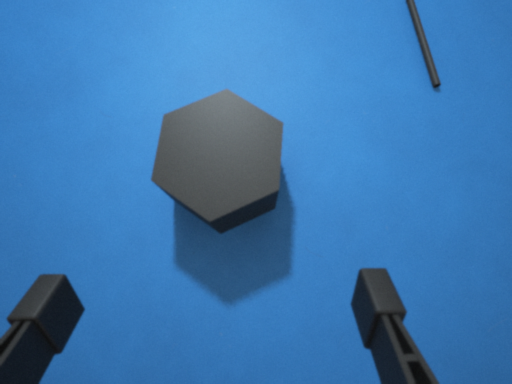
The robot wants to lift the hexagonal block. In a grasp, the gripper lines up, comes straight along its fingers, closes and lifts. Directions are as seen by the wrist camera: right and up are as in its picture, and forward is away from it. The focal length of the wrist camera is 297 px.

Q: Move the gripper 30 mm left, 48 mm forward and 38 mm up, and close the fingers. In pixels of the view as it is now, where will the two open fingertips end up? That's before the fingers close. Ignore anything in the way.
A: (75, 187) and (264, 183)

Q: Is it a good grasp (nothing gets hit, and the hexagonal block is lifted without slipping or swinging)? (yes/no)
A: no
